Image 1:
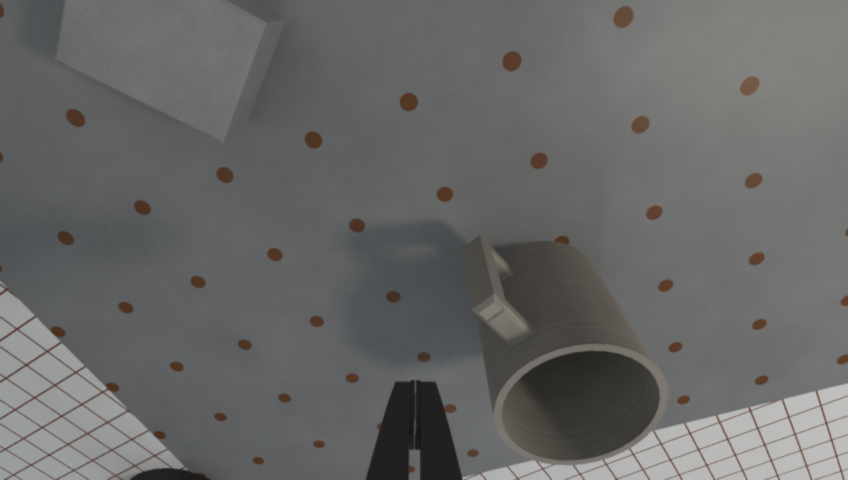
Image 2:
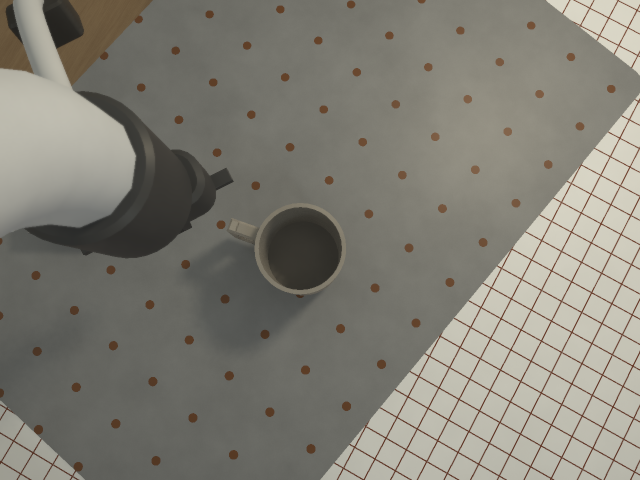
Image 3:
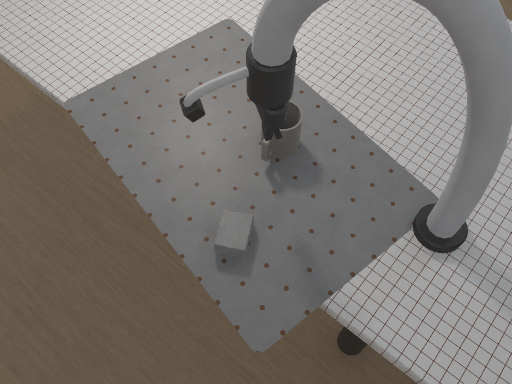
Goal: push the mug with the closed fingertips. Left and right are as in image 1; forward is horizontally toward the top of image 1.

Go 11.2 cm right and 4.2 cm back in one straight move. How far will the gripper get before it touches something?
All the way
